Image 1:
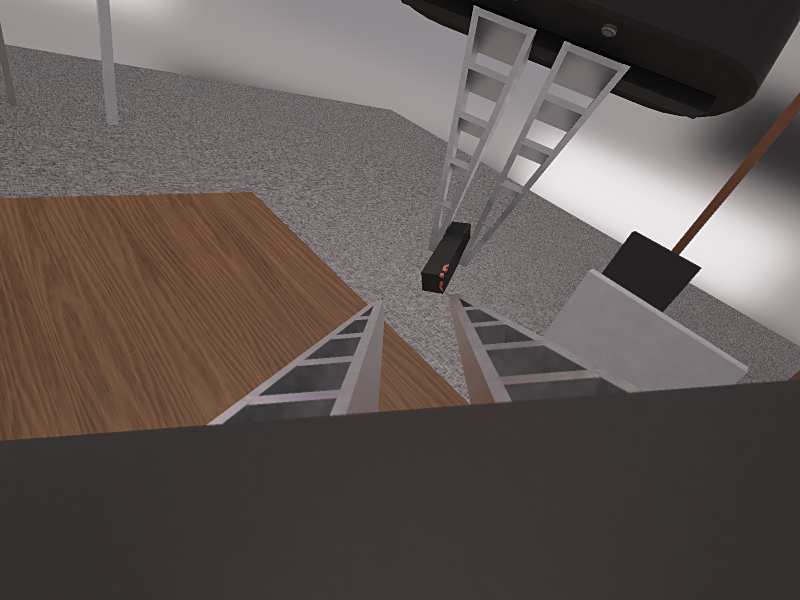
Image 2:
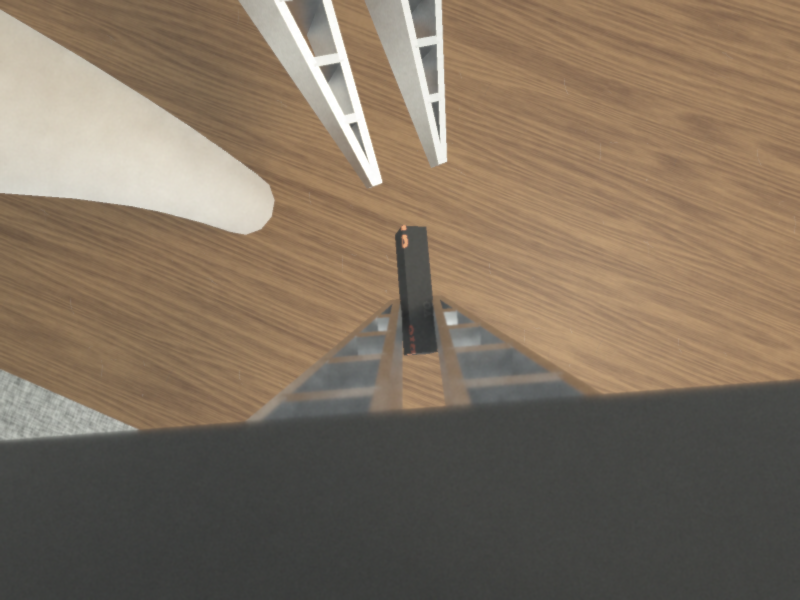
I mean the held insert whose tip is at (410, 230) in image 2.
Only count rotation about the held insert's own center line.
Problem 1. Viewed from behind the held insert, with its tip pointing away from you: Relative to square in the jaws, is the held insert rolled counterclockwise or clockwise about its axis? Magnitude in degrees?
21 degrees clockwise
